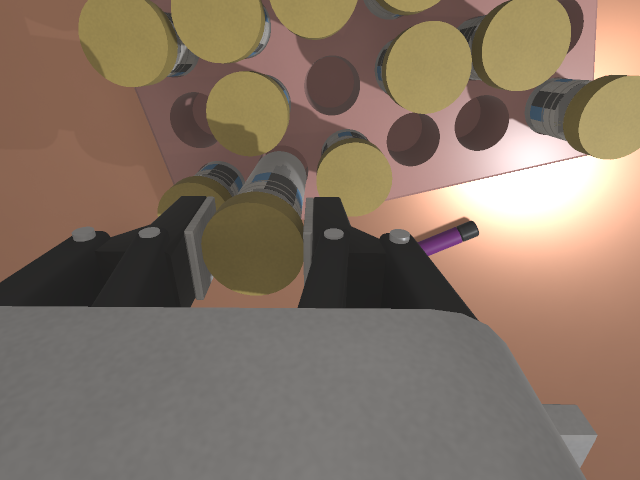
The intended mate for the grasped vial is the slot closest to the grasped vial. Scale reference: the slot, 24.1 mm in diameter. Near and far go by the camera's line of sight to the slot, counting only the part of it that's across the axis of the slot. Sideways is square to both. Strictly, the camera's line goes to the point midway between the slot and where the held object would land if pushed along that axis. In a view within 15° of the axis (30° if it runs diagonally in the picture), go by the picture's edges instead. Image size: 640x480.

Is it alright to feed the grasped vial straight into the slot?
Yes. It's lined up and straight, so guide it straight in.
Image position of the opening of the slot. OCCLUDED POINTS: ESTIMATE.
[282, 171]
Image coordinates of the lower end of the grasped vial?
[280, 176]
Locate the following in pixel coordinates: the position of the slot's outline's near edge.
[291, 147]
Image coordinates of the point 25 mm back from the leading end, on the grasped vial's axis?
[274, 193]
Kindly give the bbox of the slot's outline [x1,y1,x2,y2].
[257, 145, 308, 195]
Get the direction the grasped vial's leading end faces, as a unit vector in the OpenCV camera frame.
[0.01, -0.41, 0.91]
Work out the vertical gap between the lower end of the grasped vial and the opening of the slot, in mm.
10.2
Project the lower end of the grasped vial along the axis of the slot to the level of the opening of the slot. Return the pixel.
[282, 170]
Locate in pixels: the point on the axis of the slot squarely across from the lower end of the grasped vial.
[280, 177]
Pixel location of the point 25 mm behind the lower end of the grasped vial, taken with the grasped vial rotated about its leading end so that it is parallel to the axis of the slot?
[274, 193]
